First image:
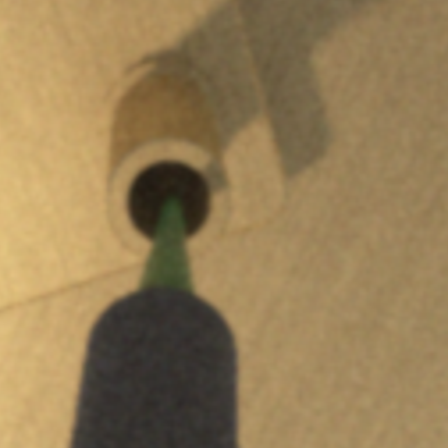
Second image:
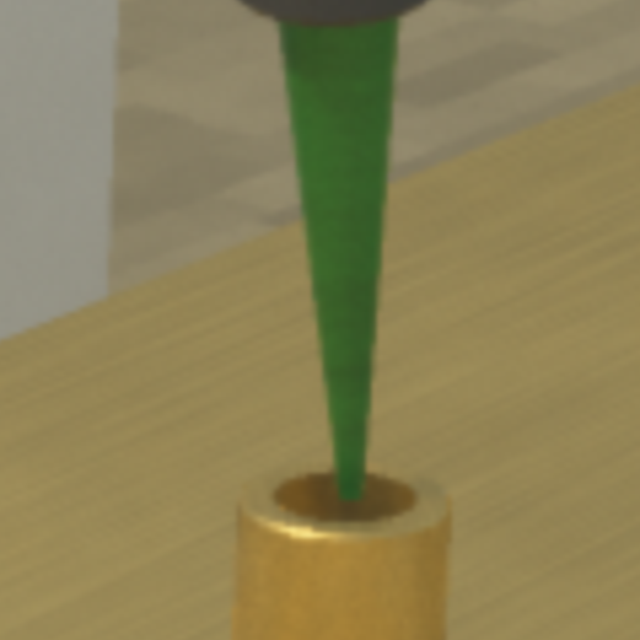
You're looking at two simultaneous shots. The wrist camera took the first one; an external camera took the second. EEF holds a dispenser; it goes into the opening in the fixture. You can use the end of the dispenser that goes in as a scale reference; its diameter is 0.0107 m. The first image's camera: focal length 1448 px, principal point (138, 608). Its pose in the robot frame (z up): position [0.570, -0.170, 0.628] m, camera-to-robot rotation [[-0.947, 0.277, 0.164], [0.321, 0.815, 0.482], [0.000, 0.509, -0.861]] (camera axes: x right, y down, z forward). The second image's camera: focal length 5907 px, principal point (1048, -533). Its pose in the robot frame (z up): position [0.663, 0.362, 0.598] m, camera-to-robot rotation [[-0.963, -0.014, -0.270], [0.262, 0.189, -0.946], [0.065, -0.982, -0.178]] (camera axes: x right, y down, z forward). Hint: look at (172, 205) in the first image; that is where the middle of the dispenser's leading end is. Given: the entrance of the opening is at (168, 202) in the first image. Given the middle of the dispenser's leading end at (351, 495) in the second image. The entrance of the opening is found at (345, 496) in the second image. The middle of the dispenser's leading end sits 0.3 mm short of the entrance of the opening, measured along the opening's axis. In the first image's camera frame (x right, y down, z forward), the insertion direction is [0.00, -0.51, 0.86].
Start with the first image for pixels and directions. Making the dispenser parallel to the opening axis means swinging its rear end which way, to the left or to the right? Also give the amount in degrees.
3° right
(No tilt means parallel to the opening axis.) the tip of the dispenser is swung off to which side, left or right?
right
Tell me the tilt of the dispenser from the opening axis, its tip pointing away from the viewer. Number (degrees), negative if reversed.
-6
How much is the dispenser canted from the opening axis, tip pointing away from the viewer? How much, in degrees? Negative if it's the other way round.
-6
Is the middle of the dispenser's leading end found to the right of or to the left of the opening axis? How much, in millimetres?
0.5 mm right
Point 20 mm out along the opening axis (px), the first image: (171, 243)
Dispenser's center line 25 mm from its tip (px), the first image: (167, 278)
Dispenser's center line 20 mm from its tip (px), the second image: (345, 280)
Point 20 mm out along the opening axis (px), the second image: (355, 272)
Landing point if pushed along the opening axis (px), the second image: (351, 498)
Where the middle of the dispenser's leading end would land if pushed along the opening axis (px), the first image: (172, 204)
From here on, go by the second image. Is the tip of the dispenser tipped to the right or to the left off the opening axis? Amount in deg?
4° right
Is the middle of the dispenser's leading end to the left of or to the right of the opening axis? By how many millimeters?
0.5 mm right
